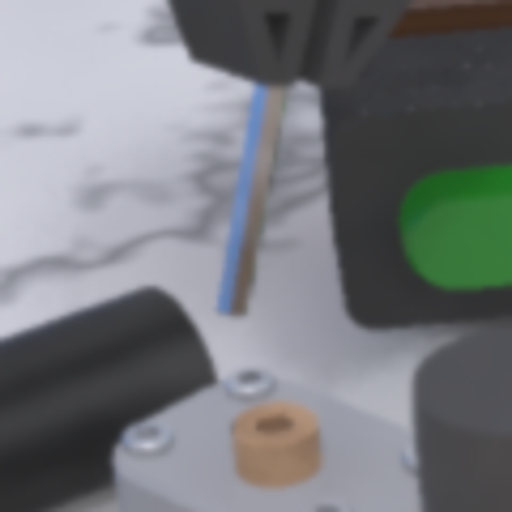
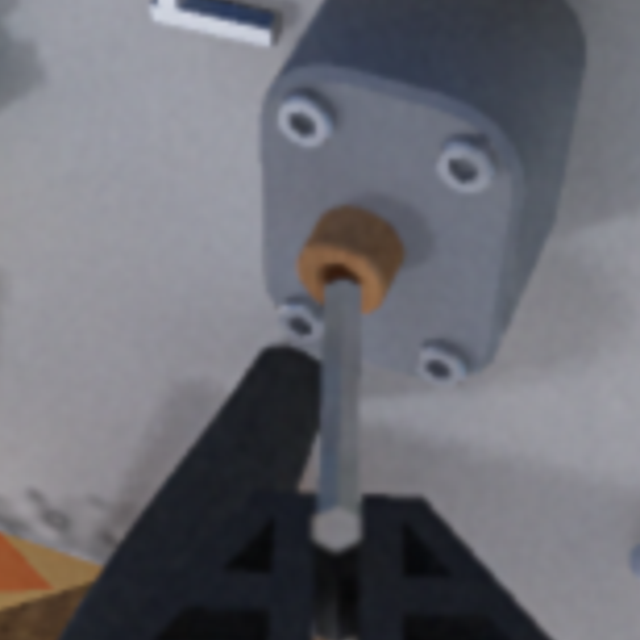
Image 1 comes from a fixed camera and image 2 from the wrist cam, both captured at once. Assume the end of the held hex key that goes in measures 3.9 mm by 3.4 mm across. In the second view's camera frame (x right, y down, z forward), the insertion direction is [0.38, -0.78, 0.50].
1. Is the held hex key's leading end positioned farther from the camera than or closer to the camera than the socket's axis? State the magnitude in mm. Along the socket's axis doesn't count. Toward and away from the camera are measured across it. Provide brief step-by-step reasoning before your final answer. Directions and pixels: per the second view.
The second view: tip at [343, 291], socket at [339, 281]
The first view: tip at [232, 313], socket at [274, 421]
Let g be the gap along the axis, d the offset away from the second view's camera, and s the offset to the right in the second view
s ≈ 0.8 mm
In the second view it looks 0.7 mm out along the axis: 0.77 g + 0.64 d = 0.7
In the first view it looks 12.3 mm out along the axis: 0.87 g - 0.45 d + 0.2 s = 12.3
Solving: g = 9.0 mm, d = -9.7 mm
Answer: Closer, 9.7 mm
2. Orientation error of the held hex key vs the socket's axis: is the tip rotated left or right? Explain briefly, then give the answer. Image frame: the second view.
Tip at [343, 291]
30 mm back along its center line: [337, 570]
If it were straight, that would be at [209, 545]
The difference has a component of 123.1 px right
At about 12.24 px/mm, that's 123.1 / 12.24 = 10.1 mm
Its back end leans asin(10.1 / 30) = 20° that way, so its tip points left
Answer: Left
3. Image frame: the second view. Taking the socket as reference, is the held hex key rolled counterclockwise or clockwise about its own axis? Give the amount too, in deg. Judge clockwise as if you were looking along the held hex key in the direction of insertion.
Hard to tell from this view: probably between 19° clockwise and 19° counterclockwise. A closer look or another angle would help.
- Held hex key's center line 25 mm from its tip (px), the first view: [270, 91]
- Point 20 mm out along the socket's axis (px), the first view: [257, 257]
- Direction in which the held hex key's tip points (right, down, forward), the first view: [-0.19, 0.94, 0.27]
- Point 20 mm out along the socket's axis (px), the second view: [260, 430]
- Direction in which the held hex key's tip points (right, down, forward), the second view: [0.04, -0.84, 0.54]
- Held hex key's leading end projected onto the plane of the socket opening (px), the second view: [377, 225]
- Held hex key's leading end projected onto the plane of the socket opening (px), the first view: [240, 384]
